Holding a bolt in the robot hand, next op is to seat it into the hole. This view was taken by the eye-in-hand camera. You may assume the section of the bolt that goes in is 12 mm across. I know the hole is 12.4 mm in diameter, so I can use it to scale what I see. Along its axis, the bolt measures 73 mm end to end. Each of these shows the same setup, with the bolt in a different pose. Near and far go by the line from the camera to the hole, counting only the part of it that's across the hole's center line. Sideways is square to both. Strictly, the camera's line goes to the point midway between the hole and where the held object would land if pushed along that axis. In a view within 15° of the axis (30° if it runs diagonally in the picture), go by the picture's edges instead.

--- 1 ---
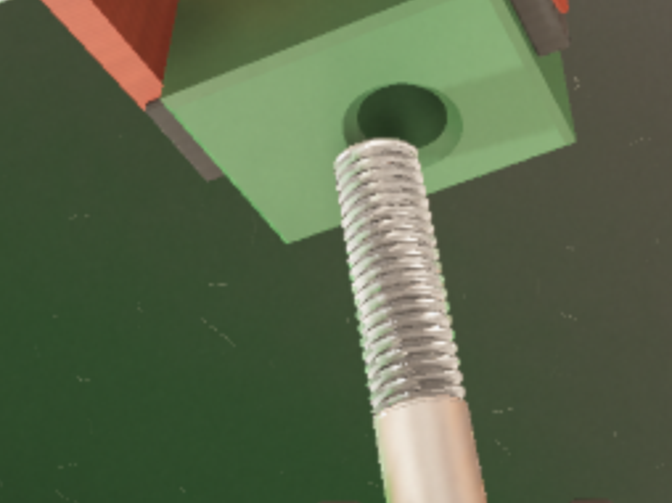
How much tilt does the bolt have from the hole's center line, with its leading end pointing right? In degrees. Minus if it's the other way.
-8
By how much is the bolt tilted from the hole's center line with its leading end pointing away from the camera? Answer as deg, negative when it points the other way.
-15
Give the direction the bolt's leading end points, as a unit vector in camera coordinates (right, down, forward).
[-0.21, -0.87, 0.44]

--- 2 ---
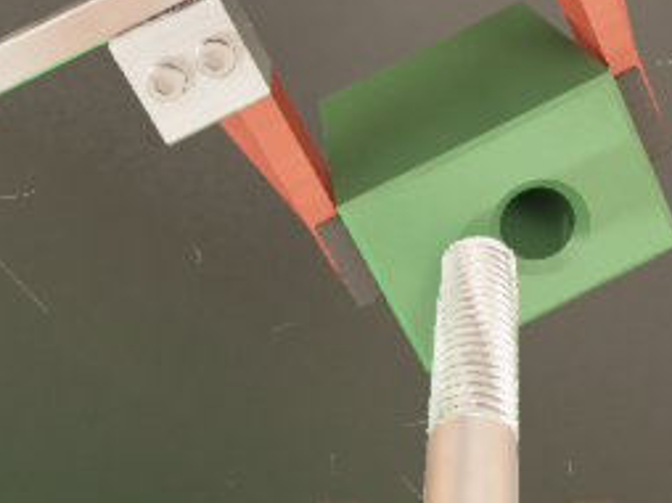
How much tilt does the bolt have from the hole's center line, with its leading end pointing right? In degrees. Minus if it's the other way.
17
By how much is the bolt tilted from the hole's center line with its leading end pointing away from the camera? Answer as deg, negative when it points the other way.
-10
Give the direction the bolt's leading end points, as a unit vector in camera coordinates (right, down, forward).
[-0.01, -0.59, 0.80]

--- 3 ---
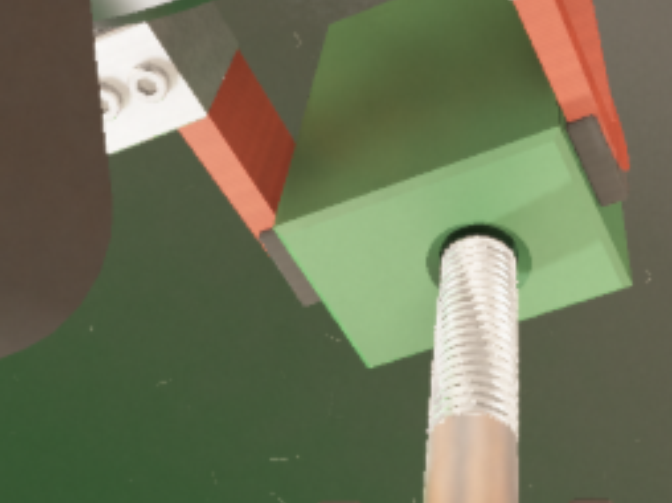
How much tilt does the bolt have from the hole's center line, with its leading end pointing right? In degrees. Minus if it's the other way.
0
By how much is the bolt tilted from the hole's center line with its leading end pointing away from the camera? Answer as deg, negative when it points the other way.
0
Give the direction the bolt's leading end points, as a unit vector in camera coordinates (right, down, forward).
[-0.01, -0.59, 0.80]

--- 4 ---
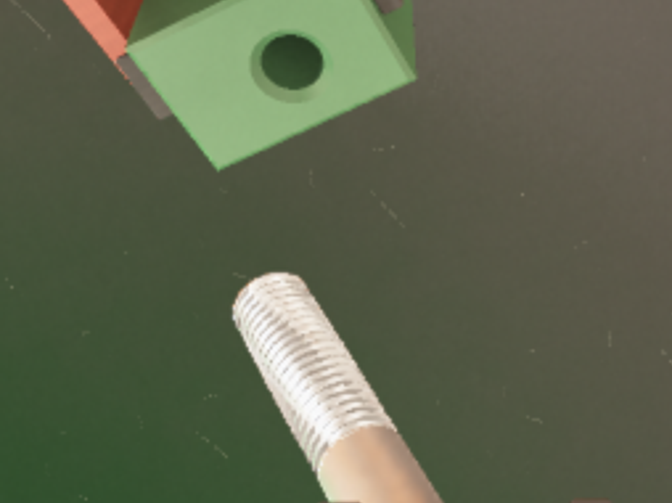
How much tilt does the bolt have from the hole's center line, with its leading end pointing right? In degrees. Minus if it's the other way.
-22
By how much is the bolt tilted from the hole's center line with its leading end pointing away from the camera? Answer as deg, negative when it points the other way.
7
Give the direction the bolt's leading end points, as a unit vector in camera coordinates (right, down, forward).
[-0.48, -0.49, 0.73]

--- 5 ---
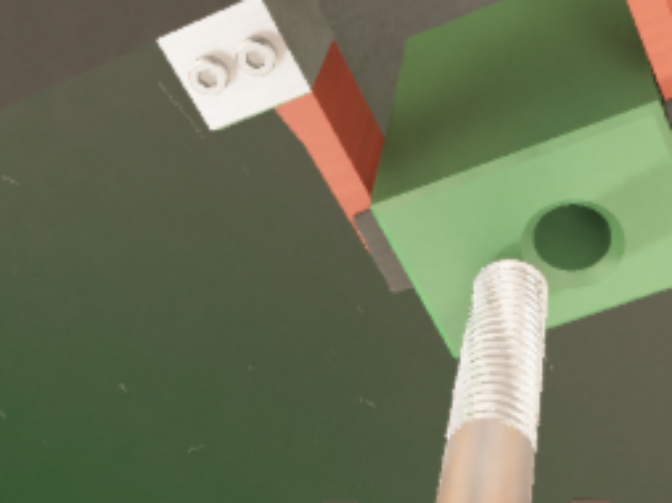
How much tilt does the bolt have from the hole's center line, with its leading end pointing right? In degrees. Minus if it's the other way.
4
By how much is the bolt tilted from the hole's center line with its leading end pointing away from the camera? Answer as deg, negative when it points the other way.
0
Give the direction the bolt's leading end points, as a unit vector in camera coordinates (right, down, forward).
[0.07, -0.52, 0.85]

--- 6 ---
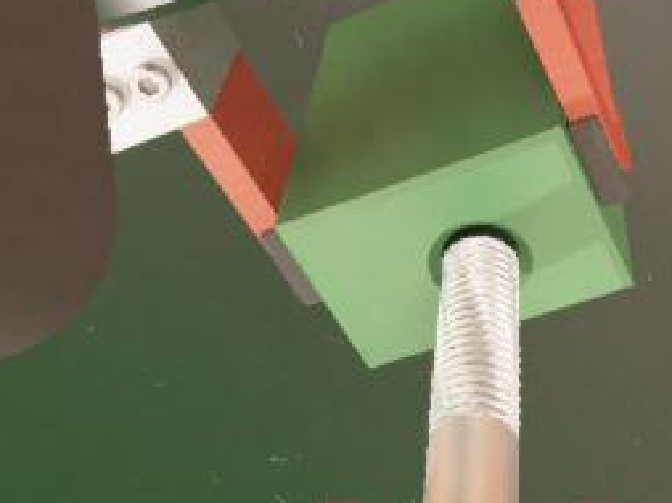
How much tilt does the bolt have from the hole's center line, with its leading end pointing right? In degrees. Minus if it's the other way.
0
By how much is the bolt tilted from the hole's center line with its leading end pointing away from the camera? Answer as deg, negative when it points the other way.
0
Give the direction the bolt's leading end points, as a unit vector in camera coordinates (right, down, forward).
[0.00, -0.59, 0.80]

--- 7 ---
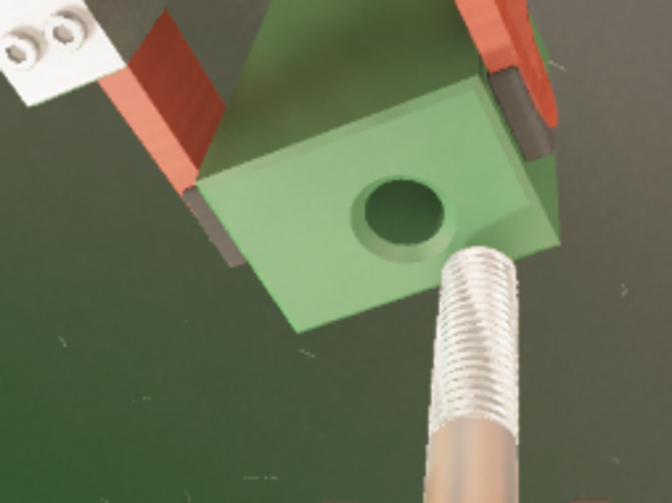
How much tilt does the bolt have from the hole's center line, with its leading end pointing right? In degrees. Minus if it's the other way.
0
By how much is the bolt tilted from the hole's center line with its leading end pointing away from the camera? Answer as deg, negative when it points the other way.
0
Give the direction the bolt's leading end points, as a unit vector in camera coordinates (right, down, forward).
[-0.01, -0.56, 0.83]

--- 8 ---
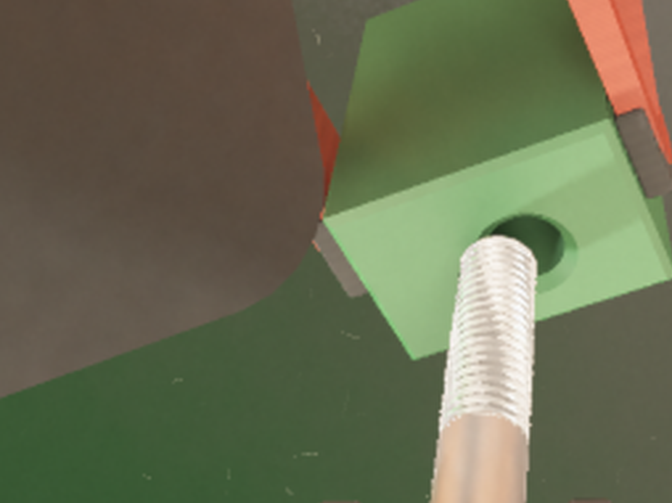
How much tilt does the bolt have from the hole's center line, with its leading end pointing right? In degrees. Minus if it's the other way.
3
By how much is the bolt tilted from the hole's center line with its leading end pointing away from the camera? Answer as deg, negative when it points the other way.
0
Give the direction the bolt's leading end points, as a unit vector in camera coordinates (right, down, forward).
[0.04, -0.59, 0.80]
